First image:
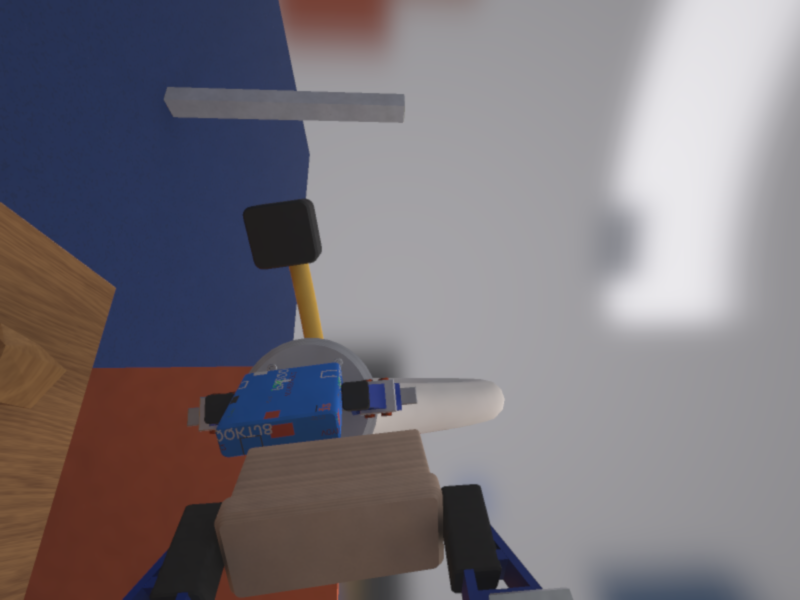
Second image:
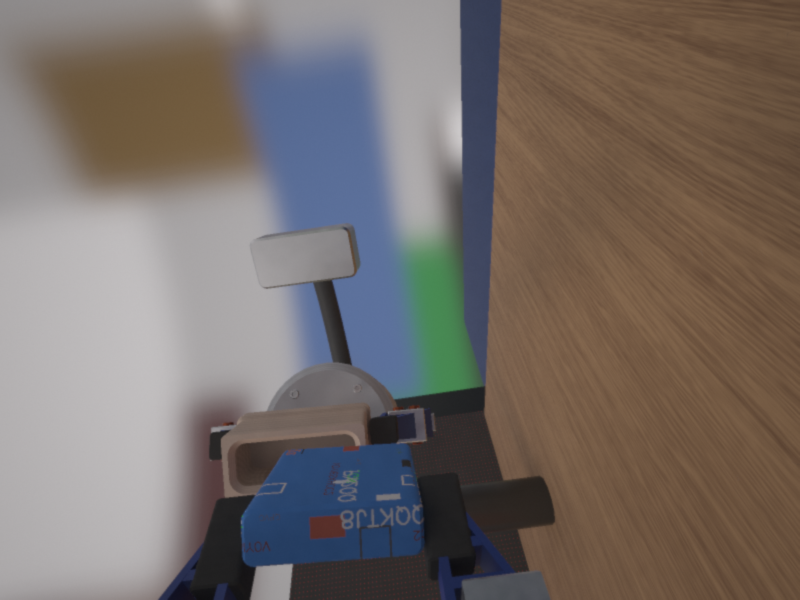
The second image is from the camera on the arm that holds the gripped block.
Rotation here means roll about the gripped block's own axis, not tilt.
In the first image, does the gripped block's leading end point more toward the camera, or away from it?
Toward
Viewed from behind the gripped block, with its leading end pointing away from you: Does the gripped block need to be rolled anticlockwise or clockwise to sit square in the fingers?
Anticlockwise
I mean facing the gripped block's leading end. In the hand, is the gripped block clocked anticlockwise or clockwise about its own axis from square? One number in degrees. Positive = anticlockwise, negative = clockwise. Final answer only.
3
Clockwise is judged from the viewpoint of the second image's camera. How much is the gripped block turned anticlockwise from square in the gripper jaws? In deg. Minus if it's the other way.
-3
